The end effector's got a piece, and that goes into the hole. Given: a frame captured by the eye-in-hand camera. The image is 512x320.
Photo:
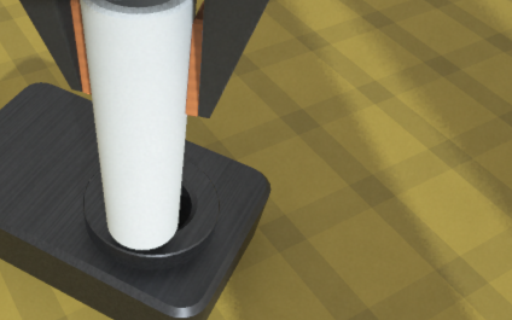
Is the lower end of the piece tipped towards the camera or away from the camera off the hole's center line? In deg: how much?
1 deg towards
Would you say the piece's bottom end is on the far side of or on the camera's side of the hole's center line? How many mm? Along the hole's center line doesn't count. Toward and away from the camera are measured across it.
10 mm to the camera's side
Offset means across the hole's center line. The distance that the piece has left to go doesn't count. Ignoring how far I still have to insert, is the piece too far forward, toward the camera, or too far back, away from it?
It's too far forward.
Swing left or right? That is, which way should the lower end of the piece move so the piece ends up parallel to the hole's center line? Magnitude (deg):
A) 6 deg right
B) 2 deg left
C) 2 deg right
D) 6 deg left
B
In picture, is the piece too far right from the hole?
No
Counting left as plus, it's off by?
2 mm
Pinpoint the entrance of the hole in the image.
[151, 199]
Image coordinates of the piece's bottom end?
[142, 220]
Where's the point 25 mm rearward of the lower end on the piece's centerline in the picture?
[141, 146]
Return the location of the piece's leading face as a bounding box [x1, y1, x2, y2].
[107, 194, 177, 249]
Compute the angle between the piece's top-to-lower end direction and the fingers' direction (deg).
0
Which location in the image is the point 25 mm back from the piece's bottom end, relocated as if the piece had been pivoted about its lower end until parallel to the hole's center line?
[145, 147]
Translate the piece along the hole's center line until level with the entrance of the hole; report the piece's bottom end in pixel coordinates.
[142, 227]
